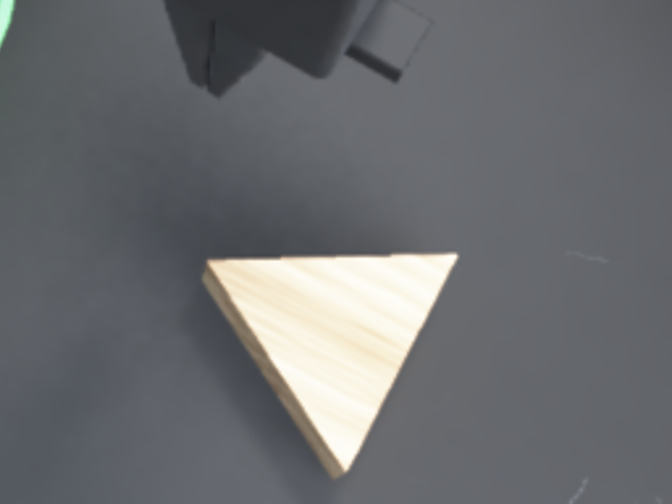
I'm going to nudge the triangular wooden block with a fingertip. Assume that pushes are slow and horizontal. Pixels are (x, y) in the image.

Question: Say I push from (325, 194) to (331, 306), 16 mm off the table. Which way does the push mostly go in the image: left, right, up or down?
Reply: down

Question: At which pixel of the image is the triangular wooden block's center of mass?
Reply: (330, 336)

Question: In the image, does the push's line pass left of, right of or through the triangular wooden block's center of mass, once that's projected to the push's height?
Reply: Through it

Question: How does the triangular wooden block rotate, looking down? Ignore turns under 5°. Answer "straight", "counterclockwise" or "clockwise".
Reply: straight
